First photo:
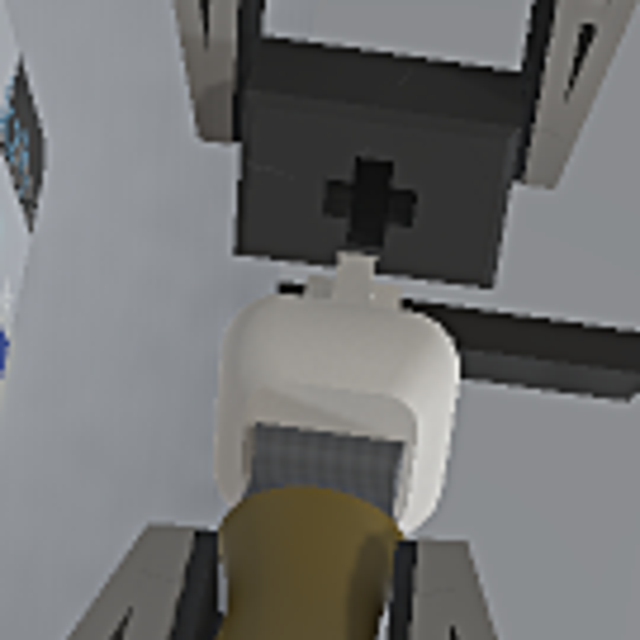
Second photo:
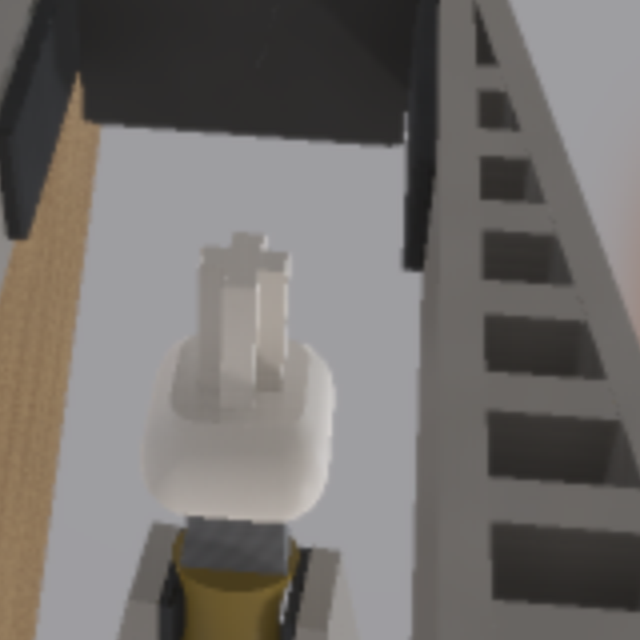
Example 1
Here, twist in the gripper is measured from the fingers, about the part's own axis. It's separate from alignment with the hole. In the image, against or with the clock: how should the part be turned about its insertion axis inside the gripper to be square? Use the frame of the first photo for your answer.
against the clock
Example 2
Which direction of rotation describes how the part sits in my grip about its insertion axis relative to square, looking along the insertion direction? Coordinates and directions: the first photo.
Clockwise
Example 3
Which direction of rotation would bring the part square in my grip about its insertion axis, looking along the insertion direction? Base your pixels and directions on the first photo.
Counterclockwise
